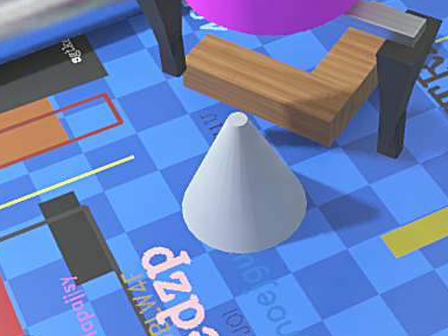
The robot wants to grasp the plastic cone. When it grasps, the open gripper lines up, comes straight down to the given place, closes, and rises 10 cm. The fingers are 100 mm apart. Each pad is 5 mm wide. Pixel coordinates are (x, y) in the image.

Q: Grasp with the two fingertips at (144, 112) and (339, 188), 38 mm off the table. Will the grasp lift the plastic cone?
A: Yes.
